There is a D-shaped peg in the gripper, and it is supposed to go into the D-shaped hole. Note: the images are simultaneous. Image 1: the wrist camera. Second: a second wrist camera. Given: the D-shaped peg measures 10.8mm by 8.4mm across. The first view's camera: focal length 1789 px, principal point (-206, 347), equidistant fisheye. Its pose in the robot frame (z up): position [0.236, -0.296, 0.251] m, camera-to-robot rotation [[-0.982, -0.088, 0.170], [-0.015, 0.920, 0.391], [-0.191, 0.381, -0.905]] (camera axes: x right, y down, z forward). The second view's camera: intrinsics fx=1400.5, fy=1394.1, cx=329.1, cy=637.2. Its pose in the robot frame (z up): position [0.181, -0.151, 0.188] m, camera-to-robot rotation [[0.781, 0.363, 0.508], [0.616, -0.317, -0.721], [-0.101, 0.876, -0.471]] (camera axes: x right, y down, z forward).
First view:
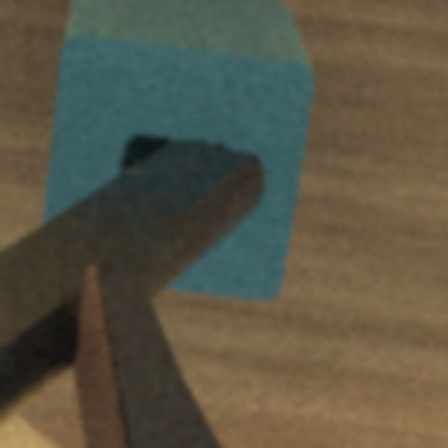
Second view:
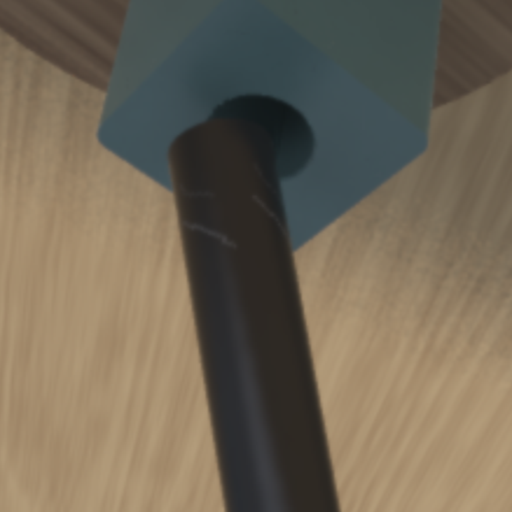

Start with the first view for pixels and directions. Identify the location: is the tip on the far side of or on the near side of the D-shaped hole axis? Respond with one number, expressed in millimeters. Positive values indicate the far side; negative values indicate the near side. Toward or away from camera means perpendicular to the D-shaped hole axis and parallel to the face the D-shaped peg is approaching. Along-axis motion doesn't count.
-0.3
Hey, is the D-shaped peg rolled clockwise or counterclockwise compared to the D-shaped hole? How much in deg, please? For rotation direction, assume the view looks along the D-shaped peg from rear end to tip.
3° counterclockwise
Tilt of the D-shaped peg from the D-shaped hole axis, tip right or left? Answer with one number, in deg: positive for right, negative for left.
20
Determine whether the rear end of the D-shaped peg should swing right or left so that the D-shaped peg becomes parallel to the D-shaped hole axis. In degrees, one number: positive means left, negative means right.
-20
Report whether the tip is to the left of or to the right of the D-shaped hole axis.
right
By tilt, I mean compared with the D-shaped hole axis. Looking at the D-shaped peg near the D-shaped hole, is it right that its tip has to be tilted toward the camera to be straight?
Yes
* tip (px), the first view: (213, 176)
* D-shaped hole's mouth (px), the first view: (174, 170)
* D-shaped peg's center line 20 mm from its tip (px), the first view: (142, 228)
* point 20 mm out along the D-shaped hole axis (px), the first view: (176, 234)
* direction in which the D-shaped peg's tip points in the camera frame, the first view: [0.52, -0.32, 0.79]
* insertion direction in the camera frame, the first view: [0.19, -0.38, 0.90]
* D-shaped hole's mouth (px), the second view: (260, 140)
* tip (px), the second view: (220, 152)
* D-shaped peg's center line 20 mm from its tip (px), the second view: (251, 328)
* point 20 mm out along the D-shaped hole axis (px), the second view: (234, 286)
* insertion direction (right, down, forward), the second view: [0.10, -0.88, 0.47]
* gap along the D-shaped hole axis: 3.9 mm
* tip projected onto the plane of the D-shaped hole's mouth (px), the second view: (225, 125)
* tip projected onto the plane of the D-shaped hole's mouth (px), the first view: (212, 165)
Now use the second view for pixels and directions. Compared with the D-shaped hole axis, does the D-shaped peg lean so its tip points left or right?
left
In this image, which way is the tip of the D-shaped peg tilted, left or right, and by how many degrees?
Left, 18 degrees
